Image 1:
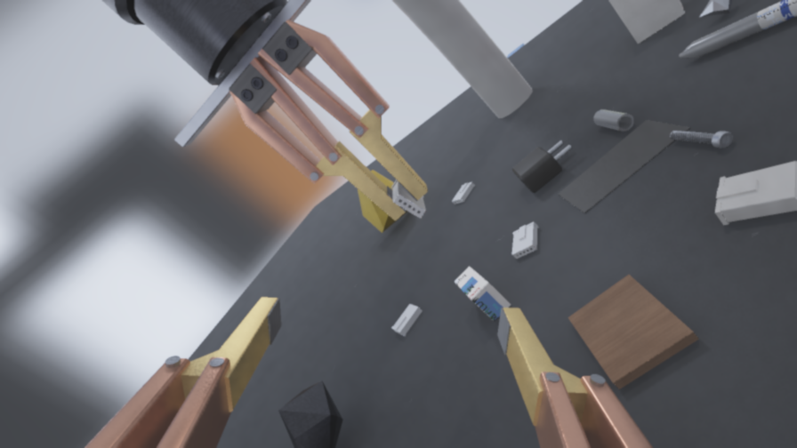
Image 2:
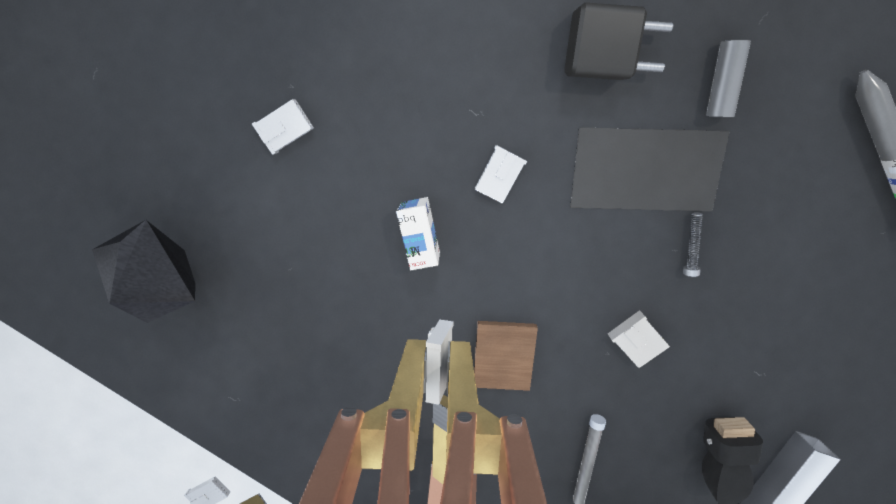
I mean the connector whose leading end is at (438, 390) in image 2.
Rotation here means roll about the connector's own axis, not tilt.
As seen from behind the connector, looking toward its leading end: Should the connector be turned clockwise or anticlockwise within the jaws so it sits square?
Anticlockwise

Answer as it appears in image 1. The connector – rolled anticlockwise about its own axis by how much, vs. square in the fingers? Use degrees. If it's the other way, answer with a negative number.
13

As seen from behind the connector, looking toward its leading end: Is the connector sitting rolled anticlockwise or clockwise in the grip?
Clockwise
